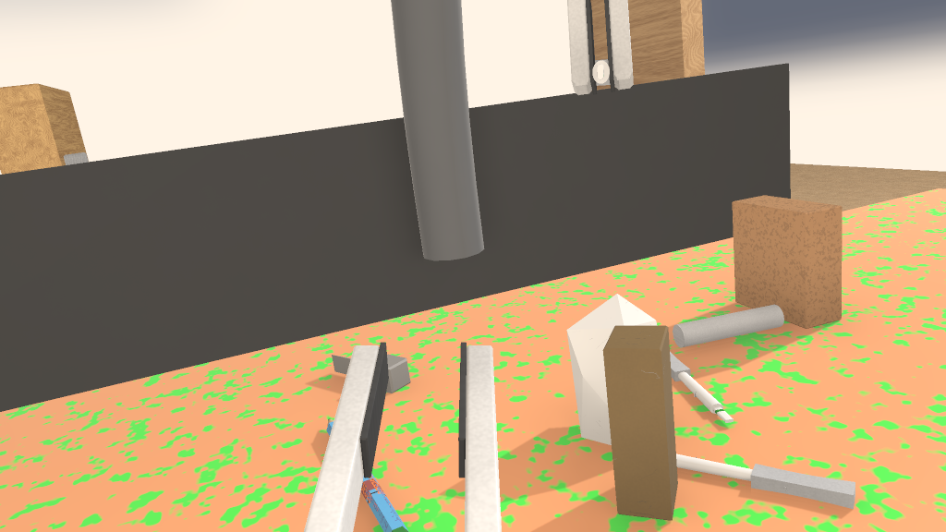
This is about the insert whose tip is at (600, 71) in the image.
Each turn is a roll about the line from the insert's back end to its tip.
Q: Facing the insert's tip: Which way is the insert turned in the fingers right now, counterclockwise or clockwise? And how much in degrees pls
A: 4 degrees clockwise
